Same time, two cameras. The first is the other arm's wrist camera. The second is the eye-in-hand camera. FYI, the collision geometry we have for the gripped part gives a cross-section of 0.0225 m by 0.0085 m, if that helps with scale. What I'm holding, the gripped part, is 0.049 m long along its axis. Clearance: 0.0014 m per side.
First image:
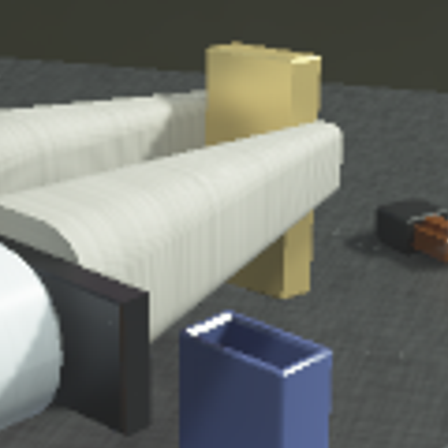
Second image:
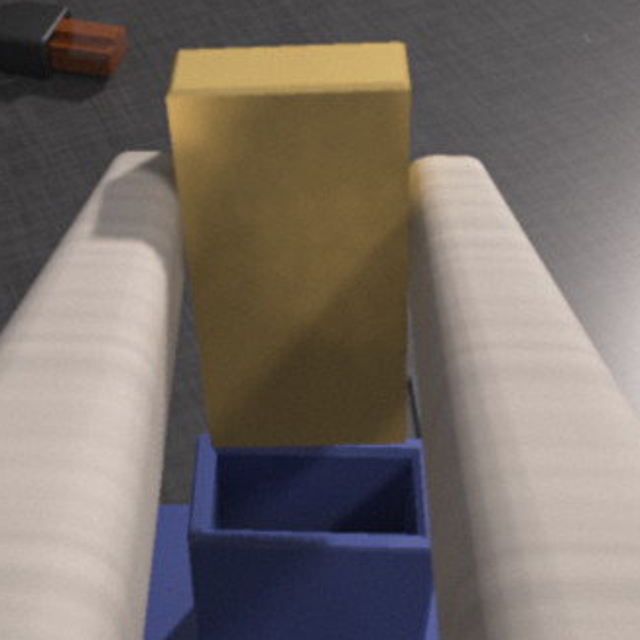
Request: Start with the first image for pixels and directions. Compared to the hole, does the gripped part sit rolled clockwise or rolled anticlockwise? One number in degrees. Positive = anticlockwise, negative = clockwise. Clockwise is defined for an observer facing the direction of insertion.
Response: 0
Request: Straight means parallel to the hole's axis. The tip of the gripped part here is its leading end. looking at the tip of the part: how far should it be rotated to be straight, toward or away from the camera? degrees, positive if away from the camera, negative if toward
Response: +6°
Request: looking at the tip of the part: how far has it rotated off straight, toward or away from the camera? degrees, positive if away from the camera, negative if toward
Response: -6°
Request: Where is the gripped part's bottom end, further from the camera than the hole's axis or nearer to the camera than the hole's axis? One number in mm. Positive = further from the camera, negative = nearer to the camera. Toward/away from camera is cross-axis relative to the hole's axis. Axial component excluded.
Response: 1.4
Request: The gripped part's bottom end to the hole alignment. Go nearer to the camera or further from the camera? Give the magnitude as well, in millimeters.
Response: nearer, 1.4 mm
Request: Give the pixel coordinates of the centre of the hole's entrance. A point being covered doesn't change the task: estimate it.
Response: (254, 340)
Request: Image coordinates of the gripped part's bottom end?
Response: (255, 285)
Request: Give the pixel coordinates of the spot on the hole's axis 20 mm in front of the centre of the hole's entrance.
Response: (255, 252)
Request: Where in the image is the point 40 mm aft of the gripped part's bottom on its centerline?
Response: (261, 94)
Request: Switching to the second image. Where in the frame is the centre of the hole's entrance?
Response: (314, 488)
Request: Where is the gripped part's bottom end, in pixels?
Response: (308, 421)
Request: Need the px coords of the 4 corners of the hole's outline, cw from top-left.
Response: (216, 449), (412, 453), (418, 531), (209, 525)
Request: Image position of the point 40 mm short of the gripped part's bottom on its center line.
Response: (292, 140)
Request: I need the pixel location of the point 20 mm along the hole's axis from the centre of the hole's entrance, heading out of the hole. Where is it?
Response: (317, 385)
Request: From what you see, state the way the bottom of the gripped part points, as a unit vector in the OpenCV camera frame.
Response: [0.06, 0.82, 0.57]
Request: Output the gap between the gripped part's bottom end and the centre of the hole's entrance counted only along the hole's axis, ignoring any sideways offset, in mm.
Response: 12.1 mm
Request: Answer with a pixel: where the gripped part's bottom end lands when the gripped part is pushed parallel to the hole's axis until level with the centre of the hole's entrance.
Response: (306, 481)
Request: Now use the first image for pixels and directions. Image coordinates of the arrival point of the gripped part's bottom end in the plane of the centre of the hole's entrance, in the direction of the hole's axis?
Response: (254, 337)
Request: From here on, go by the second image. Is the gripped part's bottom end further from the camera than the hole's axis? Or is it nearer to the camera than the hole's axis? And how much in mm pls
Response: further, 1.0 mm
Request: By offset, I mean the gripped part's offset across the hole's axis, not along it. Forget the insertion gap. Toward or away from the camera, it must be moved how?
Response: Toward the camera
